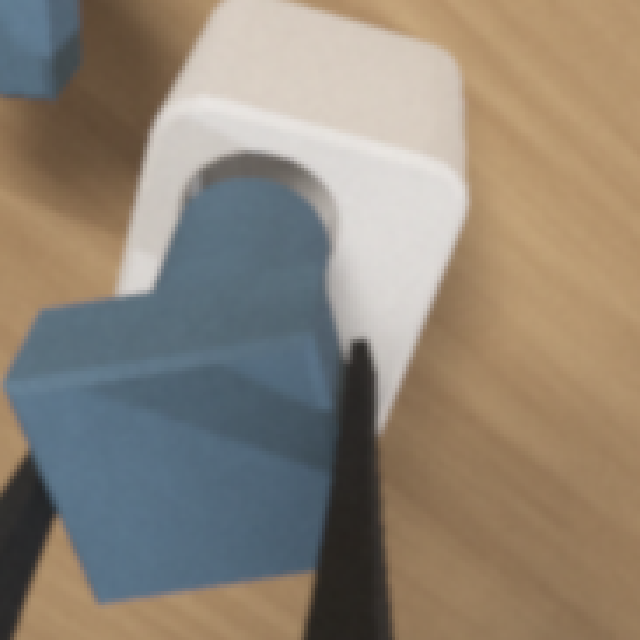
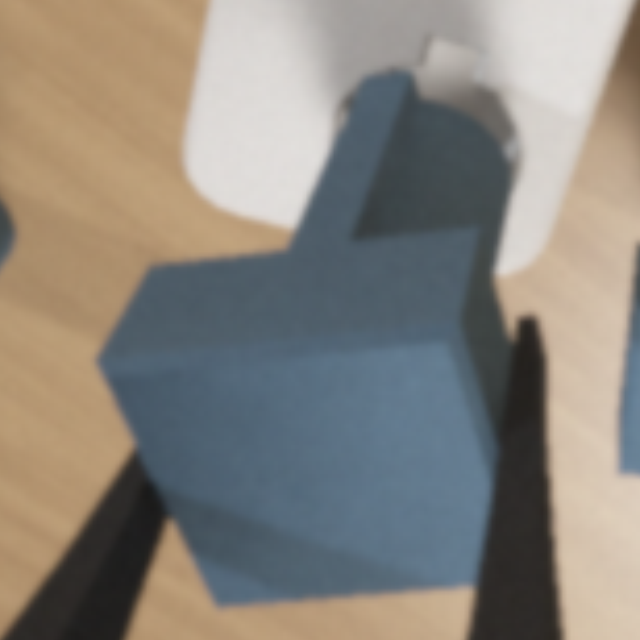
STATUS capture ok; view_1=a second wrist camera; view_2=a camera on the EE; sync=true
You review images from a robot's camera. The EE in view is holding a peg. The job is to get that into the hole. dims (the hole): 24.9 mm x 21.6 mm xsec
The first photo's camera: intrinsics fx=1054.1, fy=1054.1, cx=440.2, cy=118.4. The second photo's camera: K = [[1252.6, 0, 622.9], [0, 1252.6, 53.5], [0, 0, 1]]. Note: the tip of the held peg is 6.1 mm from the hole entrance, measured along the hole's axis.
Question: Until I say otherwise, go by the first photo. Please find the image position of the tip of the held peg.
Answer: (251, 246)

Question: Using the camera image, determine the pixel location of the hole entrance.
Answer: (259, 222)

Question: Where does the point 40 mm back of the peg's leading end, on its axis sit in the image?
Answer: (203, 454)

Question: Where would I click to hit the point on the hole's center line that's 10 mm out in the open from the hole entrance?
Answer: (247, 262)

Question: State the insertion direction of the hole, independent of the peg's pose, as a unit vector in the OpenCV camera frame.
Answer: [0.00, -0.45, 0.89]

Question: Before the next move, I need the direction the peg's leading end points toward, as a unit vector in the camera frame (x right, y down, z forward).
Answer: [-0.04, -0.42, 0.91]

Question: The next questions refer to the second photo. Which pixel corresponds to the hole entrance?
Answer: (427, 150)

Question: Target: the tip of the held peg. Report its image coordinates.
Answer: (420, 178)

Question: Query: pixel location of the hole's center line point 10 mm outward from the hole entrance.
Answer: (414, 197)

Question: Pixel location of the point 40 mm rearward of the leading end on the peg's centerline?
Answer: (335, 446)

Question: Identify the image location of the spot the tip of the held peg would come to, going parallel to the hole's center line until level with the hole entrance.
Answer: (427, 150)

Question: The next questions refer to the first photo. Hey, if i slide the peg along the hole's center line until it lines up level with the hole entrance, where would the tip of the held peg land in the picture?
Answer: (258, 222)

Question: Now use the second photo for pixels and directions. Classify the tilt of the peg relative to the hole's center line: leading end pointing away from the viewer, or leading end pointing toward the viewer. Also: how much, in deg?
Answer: toward, 2.7 degrees

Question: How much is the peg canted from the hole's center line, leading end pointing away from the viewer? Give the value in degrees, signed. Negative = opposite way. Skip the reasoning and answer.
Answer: -2.7

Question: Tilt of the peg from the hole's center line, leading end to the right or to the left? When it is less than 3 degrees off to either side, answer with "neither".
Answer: neither

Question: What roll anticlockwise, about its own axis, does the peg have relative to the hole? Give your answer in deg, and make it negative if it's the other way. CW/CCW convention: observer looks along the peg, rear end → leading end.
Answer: 27.3

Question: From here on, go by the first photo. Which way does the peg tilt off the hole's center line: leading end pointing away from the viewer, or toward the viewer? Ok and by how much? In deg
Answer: away, 2.7 degrees

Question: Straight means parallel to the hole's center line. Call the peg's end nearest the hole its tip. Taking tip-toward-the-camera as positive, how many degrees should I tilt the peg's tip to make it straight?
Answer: 2.7 degrees

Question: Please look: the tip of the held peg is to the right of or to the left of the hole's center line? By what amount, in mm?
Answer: 0 mm
